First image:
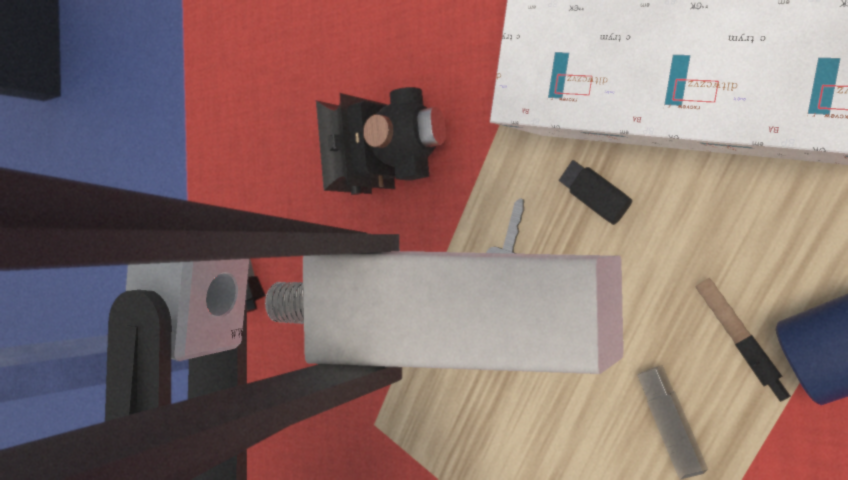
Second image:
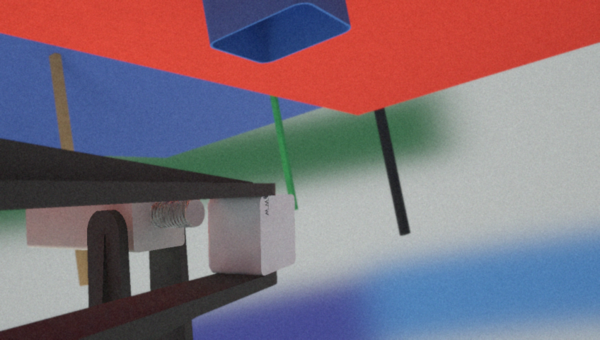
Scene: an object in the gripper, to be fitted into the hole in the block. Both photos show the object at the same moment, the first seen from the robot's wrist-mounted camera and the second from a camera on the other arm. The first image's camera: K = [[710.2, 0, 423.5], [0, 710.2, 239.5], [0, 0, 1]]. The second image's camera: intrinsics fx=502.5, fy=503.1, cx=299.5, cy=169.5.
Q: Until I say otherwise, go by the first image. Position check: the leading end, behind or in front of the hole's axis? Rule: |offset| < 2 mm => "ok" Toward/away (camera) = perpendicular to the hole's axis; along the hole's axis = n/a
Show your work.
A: The first image: leading end at (277, 302), hole at (222, 295)
The second image: leading end at (196, 212), hole at (229, 227)
Let g be the gap along the axis, d the offset away from the first image's camera, and s the offset downward in the first image
s ≈ -1.0 mm
In the first image it looks 13.0 mm out along the axis: 0.77 g + 0.64 d = 13.0
In the second image it looks -4.8 mm across the axis (down is positive): -0.95 d + 0.3 s = -4.8
Solving: g = 12.9 mm, d = 4.7 mm
Final answer: Behind
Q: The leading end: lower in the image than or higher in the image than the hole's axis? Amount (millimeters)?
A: Higher, 1.0 mm
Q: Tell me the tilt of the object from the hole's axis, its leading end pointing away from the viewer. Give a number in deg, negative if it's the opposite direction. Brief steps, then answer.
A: If it were straight, the object would be seen about 55° from end-on
It's seen about 51° from end-on
Its tail end leans 55 - 51 = 4° toward the viewer, so its leading end points away from the viewer
Final answer: 4
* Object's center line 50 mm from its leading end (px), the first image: (465, 307)
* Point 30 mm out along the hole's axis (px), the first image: (325, 316)
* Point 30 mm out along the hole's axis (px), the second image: (154, 226)
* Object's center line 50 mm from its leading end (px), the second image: (98, 217)
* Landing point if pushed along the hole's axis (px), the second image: (229, 212)
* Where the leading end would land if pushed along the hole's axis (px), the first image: (235, 293)
